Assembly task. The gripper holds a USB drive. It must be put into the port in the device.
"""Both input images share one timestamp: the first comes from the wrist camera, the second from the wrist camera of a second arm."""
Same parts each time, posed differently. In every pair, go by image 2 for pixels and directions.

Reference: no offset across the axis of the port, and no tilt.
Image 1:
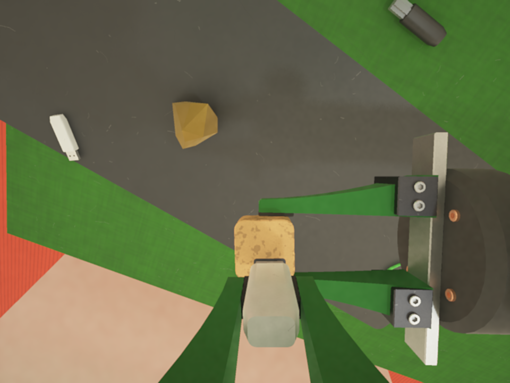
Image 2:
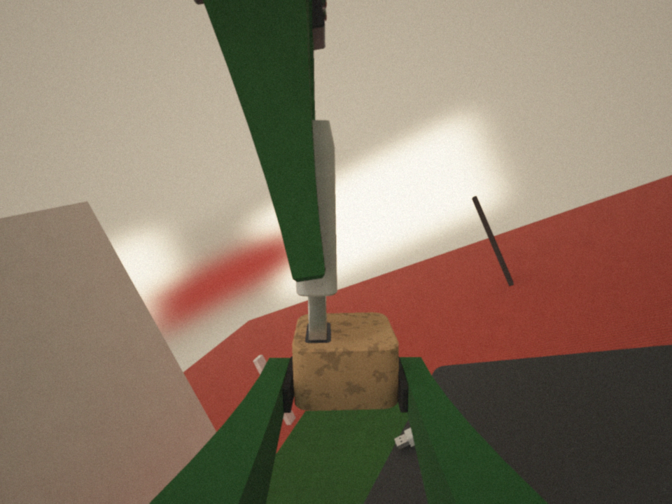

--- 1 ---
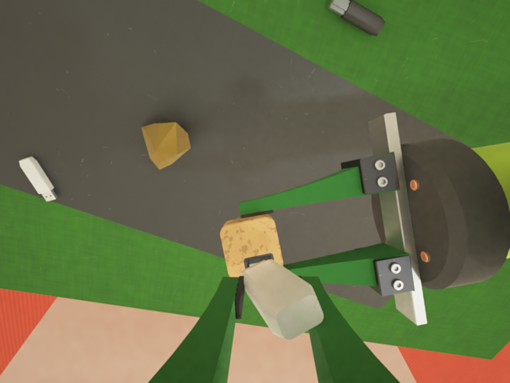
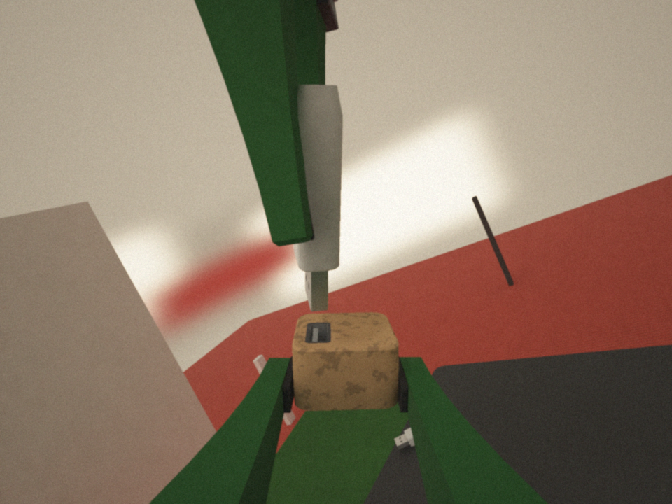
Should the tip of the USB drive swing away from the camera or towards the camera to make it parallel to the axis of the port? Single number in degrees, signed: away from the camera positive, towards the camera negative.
-13
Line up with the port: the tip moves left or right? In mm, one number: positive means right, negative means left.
0.4
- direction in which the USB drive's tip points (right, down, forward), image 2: [-0.01, 0.92, 0.38]
